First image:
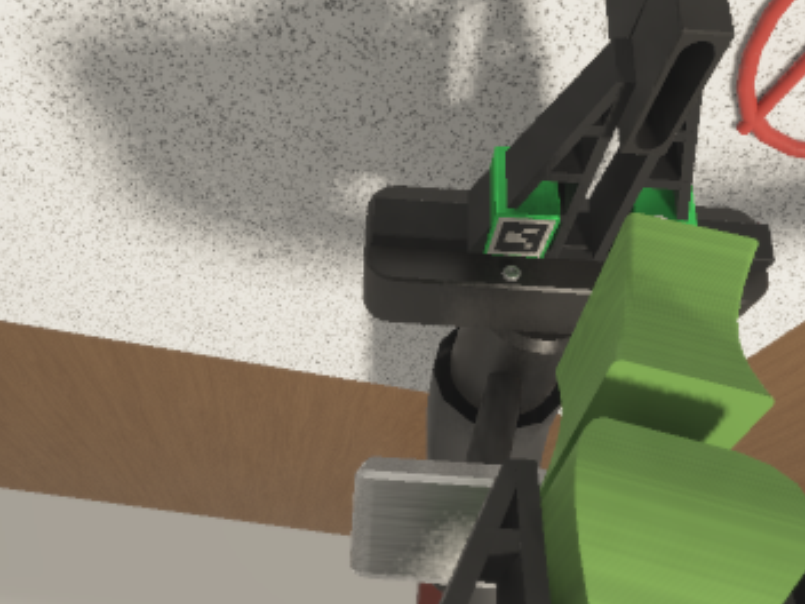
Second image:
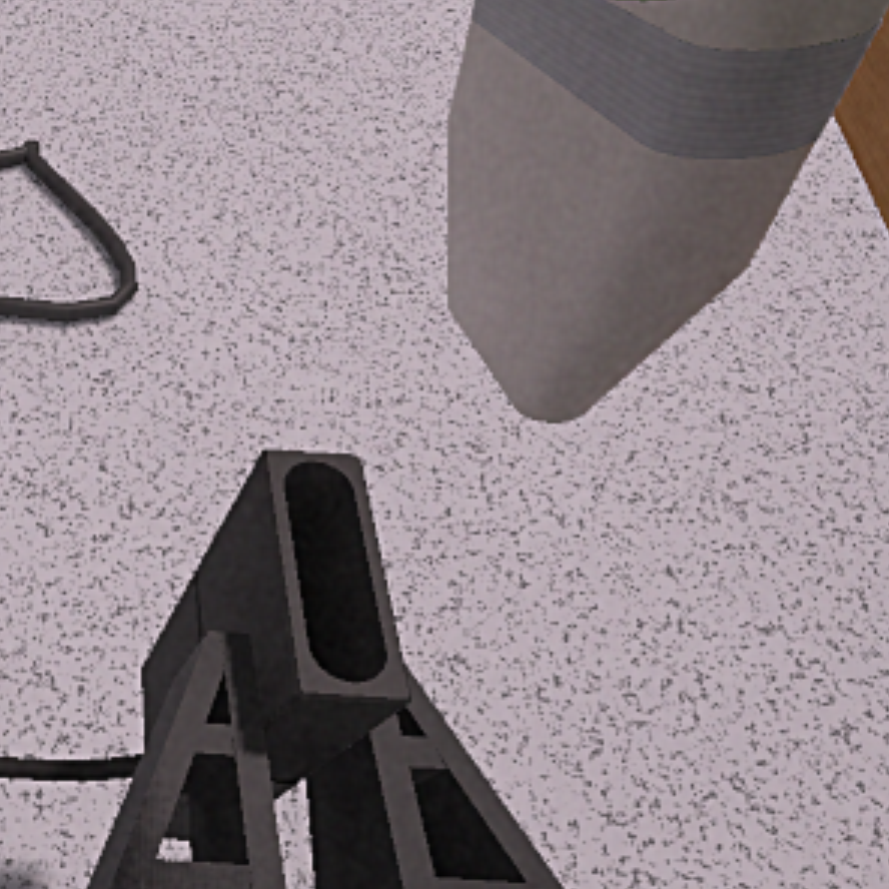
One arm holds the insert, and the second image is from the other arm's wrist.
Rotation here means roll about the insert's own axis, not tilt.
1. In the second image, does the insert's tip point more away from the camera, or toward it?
Away

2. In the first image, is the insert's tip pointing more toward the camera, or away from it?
Away
